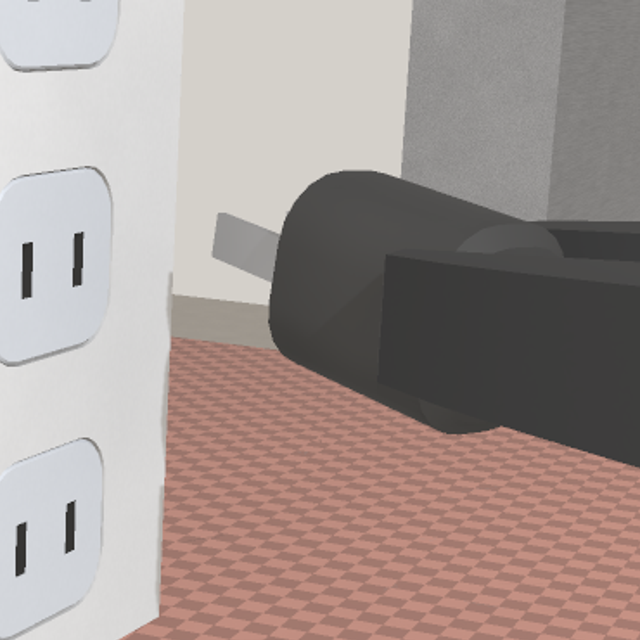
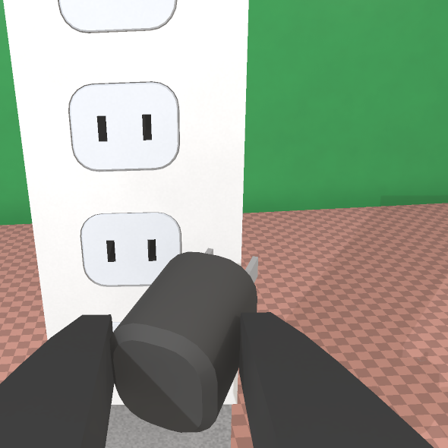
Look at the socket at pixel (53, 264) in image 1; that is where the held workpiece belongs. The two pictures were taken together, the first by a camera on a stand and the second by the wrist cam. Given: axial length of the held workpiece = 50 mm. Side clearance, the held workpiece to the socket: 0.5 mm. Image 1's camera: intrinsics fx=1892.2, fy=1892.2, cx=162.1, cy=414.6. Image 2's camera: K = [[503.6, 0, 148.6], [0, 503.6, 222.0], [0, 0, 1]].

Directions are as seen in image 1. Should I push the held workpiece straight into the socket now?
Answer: Not yet. Swing the held workpiece's rear end 11° up in the image and 23° farther from the camera, pivoting on its leading end. Shift the held workpiece 7.6 mm down in the image and 28.6 mm closer to the camera. Then guide it straight in.
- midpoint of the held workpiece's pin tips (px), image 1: (251, 232)
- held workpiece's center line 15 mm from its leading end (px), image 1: (320, 260)
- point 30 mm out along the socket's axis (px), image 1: (256, 290)
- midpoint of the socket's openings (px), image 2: (131, 250)
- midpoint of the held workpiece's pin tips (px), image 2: (233, 261)
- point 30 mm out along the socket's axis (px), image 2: (123, 299)
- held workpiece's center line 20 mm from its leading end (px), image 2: (208, 302)
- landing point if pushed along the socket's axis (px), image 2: (227, 240)
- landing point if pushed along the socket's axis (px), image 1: (160, 222)
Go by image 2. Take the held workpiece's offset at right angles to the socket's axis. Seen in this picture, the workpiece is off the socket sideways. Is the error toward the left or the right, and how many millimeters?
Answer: Toward the right, 29.5 mm
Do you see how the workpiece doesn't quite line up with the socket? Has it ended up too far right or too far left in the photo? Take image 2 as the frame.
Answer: It's ended up too far right.
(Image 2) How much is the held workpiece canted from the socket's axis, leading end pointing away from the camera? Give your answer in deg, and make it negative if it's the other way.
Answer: -7
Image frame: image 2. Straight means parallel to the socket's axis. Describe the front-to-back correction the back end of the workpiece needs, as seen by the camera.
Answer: Leaning toward the camera
